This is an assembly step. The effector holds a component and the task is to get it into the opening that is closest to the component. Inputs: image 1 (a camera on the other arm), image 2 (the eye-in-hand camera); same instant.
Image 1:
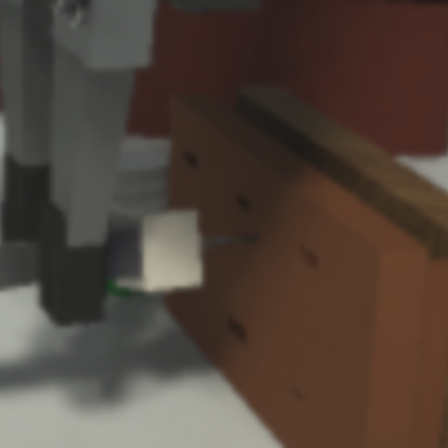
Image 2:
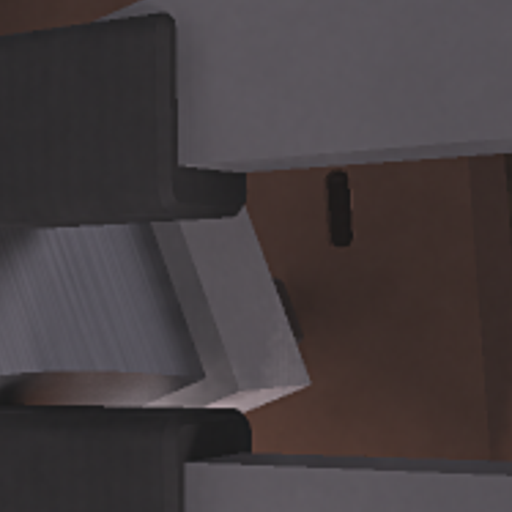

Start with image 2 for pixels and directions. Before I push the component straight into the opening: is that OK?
No. Tilt the component's tail end 6° up in the image, pivoting on its tip. Twist it 15° clockwise, as seen from its tail end. Move the component 8 mm up in the image and 1 mm closer to the camera. Then guide it straight in.

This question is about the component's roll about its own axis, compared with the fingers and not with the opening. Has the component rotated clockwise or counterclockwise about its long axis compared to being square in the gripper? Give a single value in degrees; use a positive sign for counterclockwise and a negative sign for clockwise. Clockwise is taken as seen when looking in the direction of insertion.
+21
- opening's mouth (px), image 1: (243, 203)
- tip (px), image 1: (253, 238)
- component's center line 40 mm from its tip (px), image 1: (38, 262)
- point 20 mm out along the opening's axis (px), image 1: (136, 208)
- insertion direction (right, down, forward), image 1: [0.96, -0.09, 0.26]
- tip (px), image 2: (287, 311)
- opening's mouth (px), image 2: (338, 209)
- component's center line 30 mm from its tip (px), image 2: (63, 316)
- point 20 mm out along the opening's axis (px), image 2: (205, 163)
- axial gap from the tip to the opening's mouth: 0 mm
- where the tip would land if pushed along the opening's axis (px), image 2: (289, 312)
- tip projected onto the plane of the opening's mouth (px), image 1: (256, 238)

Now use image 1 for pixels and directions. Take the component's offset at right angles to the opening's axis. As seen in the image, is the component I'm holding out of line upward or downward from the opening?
downward

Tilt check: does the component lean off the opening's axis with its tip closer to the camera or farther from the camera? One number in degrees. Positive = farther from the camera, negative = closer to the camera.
+6

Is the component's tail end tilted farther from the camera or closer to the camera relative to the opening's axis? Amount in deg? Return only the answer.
closer, 6°
